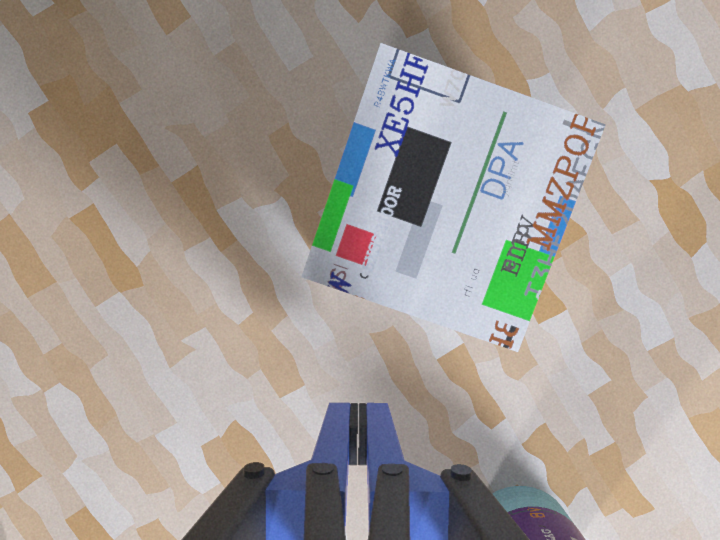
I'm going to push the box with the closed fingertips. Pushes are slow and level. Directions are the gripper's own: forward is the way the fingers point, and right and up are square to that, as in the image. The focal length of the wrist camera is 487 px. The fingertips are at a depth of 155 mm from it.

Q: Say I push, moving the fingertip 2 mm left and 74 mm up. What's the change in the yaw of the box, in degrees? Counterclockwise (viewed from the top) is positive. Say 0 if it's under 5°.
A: -33
